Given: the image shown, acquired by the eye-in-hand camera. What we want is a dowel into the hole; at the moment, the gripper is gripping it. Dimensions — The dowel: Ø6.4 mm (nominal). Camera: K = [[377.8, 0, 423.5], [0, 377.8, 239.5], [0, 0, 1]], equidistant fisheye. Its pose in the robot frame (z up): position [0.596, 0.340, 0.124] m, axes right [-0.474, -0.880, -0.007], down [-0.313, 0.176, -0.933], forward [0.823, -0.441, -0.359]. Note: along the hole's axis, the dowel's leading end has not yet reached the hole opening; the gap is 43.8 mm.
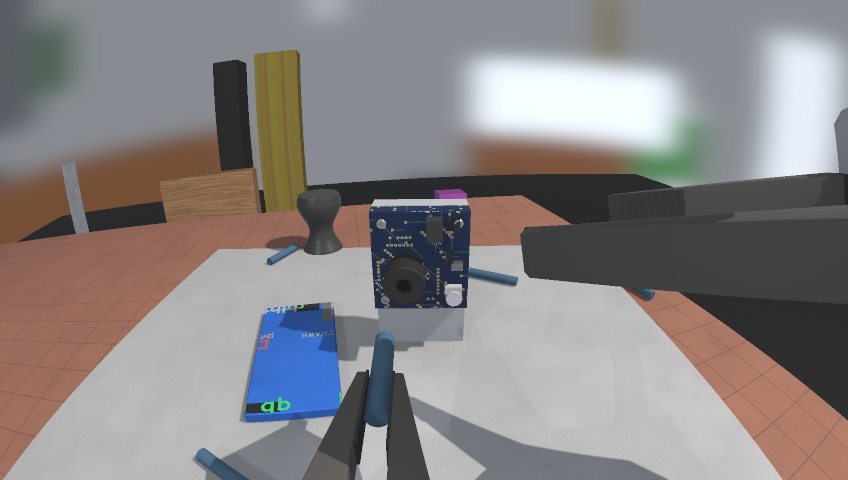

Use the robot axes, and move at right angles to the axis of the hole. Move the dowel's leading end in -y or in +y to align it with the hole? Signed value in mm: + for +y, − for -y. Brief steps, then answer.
Move right ≈ 4.4 mm, along [-0.47, -0.87, -0.15]
Move away from the camera ≈ 3.0 mm, along [0.07, 0.13, -0.99]
y: 4.4 × -0.87 + 3.0 × 0.13 = -3.4 mm
Answer: -3.4
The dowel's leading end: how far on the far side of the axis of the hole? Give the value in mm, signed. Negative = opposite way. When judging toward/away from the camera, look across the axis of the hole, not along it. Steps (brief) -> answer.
Tip at (385, 339), hole at (403, 286)
Gap along the axis ≈ 43.8 mm
Pushed straight in, it lands at (394, 279)
Its miss has a component of 6.2 px toward the camera
Scale that way ≈ 2.05 px/mm
Offset = 6.2 / 2.05 = 3.0 mm
Answer: -3.0
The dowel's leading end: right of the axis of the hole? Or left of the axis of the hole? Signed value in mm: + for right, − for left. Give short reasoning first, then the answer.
Tip at (385, 339), hole at (403, 286)
Gap along the axis ≈ 43.8 mm
Pushed straight in, it lands at (394, 279)
Its miss has a component of 10.2 px left
Scale that way ≈ 2.32 px/mm
Offset = 10.2 / 2.32 = 4.4 mm
Answer: -4.4
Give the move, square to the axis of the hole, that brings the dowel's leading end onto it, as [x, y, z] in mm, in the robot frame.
[-1.9, -3.4, -3.6]
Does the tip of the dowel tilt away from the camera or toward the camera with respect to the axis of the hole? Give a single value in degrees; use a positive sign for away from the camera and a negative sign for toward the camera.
2
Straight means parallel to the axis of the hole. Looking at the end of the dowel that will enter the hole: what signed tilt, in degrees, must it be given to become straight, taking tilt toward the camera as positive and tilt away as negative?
2°
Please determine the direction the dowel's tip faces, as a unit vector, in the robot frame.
[0.89, -0.45, -0.04]
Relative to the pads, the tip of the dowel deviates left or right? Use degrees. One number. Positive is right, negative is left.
-1
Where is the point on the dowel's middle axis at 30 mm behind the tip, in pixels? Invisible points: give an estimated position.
(378, 402)
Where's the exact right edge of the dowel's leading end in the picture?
(394, 340)
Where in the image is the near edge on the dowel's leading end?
(386, 331)
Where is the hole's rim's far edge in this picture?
(402, 293)
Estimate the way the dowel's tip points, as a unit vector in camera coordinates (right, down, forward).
[-0.03, -0.33, 0.95]
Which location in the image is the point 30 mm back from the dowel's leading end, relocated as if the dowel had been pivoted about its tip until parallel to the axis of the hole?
(375, 405)
